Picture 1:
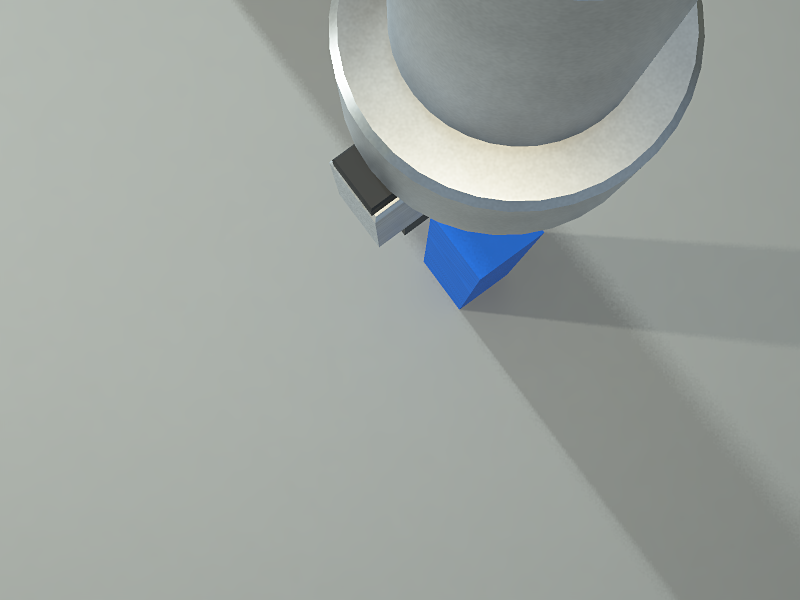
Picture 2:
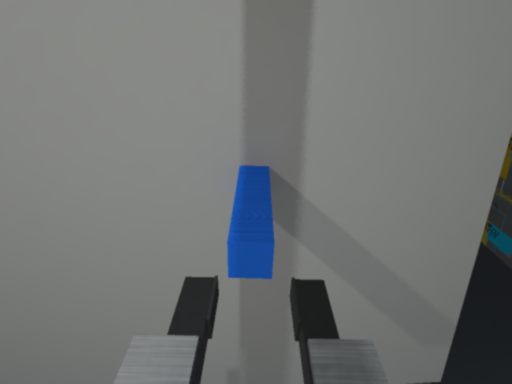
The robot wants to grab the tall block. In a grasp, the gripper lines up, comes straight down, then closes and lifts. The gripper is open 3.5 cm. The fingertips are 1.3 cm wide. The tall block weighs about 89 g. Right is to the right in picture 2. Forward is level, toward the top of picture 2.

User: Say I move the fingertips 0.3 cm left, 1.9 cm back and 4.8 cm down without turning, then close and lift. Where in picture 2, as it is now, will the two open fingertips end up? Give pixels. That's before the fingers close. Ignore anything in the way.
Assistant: (224, 252) and (277, 253)

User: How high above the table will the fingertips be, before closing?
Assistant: 10.8 cm

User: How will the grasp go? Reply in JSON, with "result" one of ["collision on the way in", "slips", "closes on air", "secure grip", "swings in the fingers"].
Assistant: {"result": "secure grip"}

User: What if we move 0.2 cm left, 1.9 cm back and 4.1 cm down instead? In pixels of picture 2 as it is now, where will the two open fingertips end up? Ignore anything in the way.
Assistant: (226, 259) and (280, 260)

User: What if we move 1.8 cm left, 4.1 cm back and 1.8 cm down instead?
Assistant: (197, 312) and (255, 313)
